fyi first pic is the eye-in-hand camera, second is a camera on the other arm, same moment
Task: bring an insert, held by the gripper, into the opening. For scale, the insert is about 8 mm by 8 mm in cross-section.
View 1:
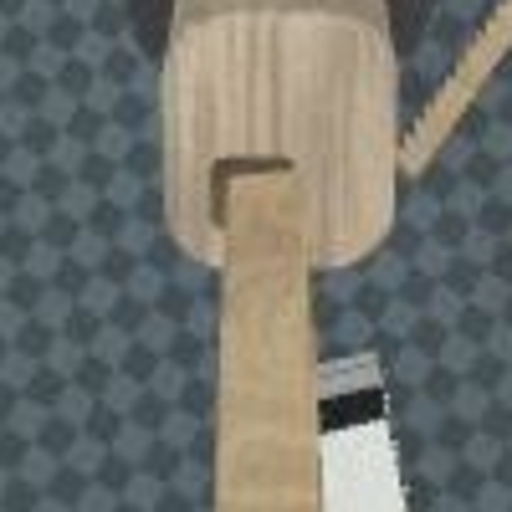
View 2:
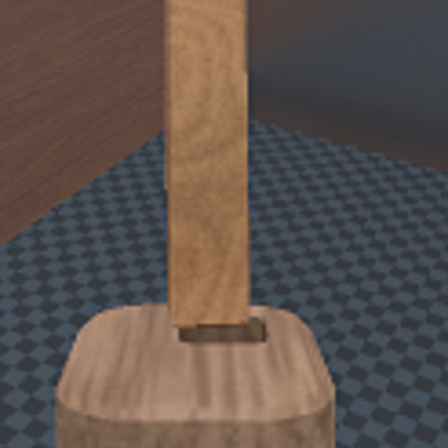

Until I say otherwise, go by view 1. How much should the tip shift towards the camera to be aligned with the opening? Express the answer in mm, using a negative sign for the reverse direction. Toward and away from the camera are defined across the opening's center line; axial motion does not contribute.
0
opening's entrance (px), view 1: (253, 194)
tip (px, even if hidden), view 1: (267, 204)
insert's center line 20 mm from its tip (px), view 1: (268, 329)
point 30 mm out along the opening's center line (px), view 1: (248, 397)
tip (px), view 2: (207, 316)
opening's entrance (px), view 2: (222, 329)
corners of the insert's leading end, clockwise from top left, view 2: (171, 308), (236, 305), (246, 326), (176, 329)
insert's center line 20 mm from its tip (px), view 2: (205, 124)
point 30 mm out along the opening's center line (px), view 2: (222, 41)
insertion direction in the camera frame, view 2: [0.00, 1.00, -0.06]
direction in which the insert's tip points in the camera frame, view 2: [0.01, 1.00, -0.05]
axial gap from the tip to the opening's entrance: 1 mm
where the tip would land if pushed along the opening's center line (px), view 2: (207, 328)
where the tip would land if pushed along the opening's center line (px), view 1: (267, 197)
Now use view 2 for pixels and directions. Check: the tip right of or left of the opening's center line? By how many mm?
2 mm left
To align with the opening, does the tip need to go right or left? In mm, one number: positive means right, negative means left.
2
